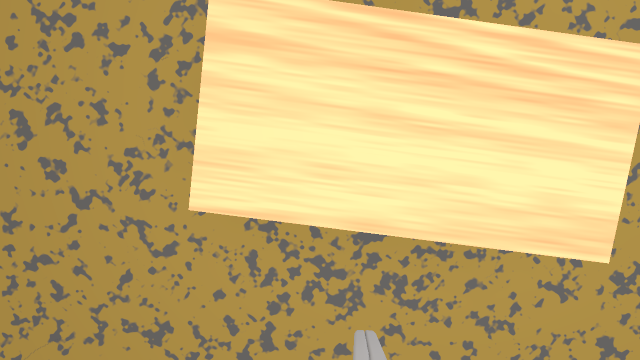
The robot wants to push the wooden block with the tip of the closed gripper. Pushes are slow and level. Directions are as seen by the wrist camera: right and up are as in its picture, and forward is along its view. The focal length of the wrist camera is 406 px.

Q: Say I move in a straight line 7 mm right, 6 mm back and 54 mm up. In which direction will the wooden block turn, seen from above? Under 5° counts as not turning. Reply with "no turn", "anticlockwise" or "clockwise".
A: no turn
